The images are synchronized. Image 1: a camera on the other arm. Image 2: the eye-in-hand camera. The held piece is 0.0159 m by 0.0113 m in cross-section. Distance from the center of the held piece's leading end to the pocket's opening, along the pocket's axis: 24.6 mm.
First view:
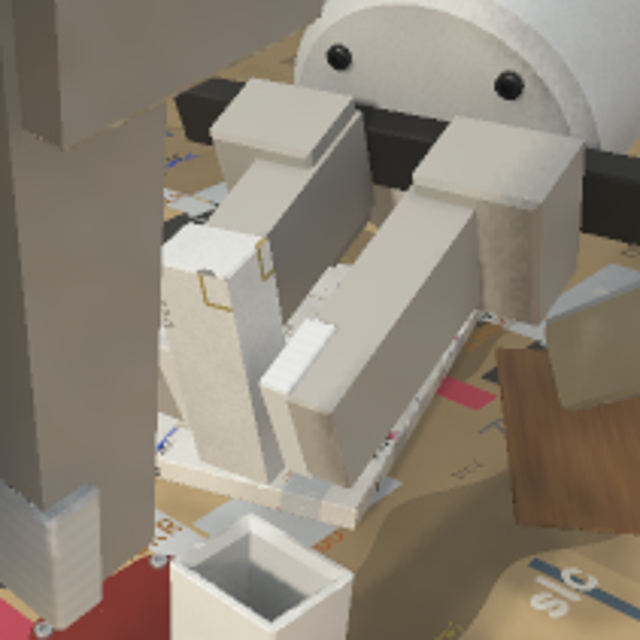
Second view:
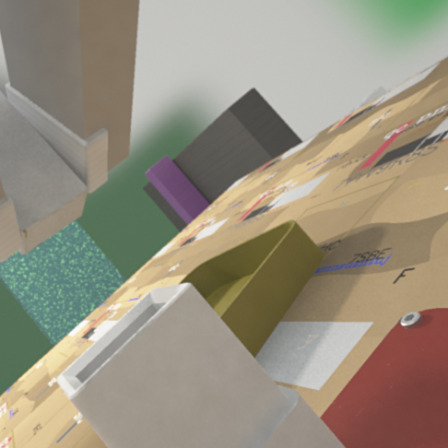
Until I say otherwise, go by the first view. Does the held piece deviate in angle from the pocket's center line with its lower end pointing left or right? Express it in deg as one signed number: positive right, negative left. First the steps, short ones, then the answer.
Lower end at (251, 455)
30 mm back along its center line: (222, 325)
If it were straight, that would be at (256, 308)
The difference has a component of 32.7 px left
At about 5.95 px/mm, that's 32.7 / 5.95 = 5.5 mm
Its back end leans asin(5.5 / 30) = 11° that way, so its lower end points right
Final answer: 11

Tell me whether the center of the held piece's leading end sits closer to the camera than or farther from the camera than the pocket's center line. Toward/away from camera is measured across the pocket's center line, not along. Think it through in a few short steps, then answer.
The first view: lower end at (251, 455), pocket at (260, 567)
The second view: lower end at (55, 223), pocket at (118, 333)
Let g be the gap along the axis, d the offset away from the first view's camera, and s the offset to the right in the first view
s ≈ -2.7 mm
In the first view it looks 21.0 mm out along the axis: 0.77 g + 0.64 d + 0.01 s = 21.0
In the second view it looks 24.2 mm out along the axis: 0.98 g - 0.11 d - 0.13 s = 24.2
Solving: g = 24.7 mm, d = 3.2 mm
Final answer: Farther

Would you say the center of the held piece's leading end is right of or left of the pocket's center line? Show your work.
Lower end at (251, 455), pocket at (260, 567)
Gap along the axis ≈ 24.6 mm
Pushed straight in, it lands at (247, 556)
Its miss has a component of 13.5 px left
Scale that way ≈ 4.98 px/mm
Offset = 13.5 / 4.98 = 2.7 mm
Final answer: Left

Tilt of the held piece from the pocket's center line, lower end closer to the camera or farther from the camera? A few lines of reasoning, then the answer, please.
If it were straight, the held piece would be seen about 56° from end-on
It's seen about 48° from end-on
Its back end leans 56 - 48 = 8° closer to the camera, so its lower end points farther from the camera
Final answer: Farther

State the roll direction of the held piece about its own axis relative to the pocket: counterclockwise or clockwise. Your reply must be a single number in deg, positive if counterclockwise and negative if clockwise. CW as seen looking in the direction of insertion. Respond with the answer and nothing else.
8
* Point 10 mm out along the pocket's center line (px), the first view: (262, 528)
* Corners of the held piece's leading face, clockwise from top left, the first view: (235, 428), (300, 449), (268, 485), (203, 462)
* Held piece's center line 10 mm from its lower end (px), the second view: (26, 188)
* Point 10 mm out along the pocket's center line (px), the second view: (85, 294)
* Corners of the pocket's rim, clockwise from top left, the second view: (69, 369), (146, 297), (173, 294), (81, 381)
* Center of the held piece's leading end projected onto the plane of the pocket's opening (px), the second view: (134, 319)

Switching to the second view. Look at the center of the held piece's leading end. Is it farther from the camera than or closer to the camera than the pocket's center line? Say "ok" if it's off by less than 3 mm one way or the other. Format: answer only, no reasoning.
ok

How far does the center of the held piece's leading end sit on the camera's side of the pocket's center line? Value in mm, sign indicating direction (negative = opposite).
0.0
